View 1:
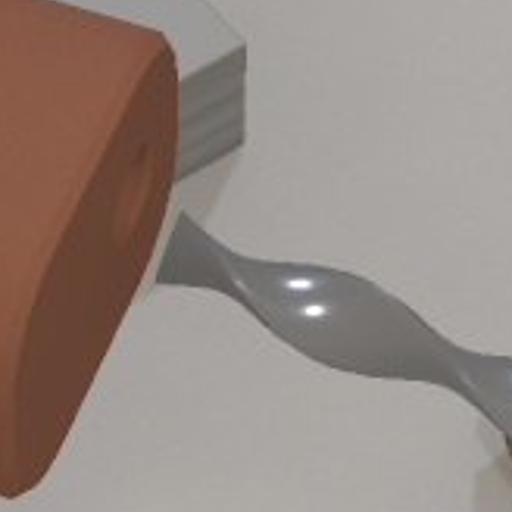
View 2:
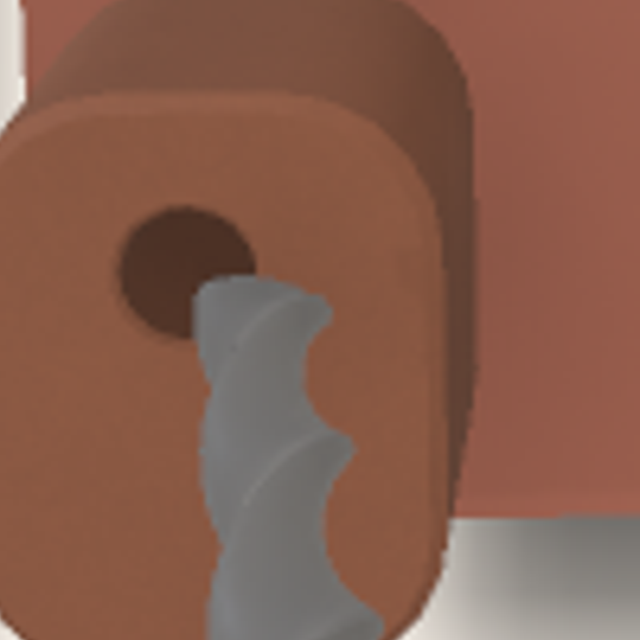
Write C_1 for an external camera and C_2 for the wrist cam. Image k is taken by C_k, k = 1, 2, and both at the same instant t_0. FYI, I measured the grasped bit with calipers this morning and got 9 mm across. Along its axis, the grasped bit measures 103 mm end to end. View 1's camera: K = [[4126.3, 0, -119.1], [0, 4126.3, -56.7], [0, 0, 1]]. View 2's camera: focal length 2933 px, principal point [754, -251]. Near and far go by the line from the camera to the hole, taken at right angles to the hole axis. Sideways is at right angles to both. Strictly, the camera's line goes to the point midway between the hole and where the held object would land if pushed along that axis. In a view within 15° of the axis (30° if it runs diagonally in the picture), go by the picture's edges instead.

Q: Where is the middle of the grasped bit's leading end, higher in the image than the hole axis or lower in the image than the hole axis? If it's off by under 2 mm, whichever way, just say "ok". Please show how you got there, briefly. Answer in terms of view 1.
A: Leading end at [168, 247], hole at [133, 193]
Gap along the axis ≈ 3.7 mm
Pushed straight in, it lands at [130, 235]
Its miss has a component of 41.3 px toward the bottom of the picture
Scale that way ≈ 10.7 px/mm
Offset = 41.3 / 10.7 = 3.9 mm
Answer: Lower

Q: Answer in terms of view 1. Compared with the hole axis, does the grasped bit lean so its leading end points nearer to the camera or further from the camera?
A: Nearer

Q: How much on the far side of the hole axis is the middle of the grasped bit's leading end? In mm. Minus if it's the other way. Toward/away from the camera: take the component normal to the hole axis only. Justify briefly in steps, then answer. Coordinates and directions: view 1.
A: View 1: leading end at [168, 247], hole at [133, 193]
View 2: leading end at [263, 307], hole at [186, 277]
Let g be the gap along the axis, d the offset away from view 1's camera, and s the offset downward in view 1
s ≈ 3.9 mm
In view 1 it looks 4.6 mm out along the axis: 0.97 g + 0.23 d = 4.6
In view 2 it looks -0.2 mm out along the axis: 0.38 g - 0.81 d + 0.45 s = -0.2
Solving: g = 3.8 mm, d = 4.2 mm
Answer: +4.2

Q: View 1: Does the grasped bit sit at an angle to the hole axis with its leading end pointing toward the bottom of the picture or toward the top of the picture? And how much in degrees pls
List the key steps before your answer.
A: Leading end at [168, 247]
30 mm back along its center line: [467, 373]
If it were straight, that would be at [474, 342]
The difference has a component of 32.1 px toward the bottom of the picture
At about 10.88 px/mm, that's 32.1 / 10.88 = 3.0 mm
Its tail end leans asin(3.0 / 30) = 6° that way, so its leading end points toward the top of the picture
Answer: Up, 6°
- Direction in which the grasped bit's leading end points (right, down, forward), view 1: [-0.91, -0.38, 0.16]
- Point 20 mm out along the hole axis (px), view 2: [131, 394]
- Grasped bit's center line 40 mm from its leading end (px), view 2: [290, 574]
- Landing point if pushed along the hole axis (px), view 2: [270, 287]
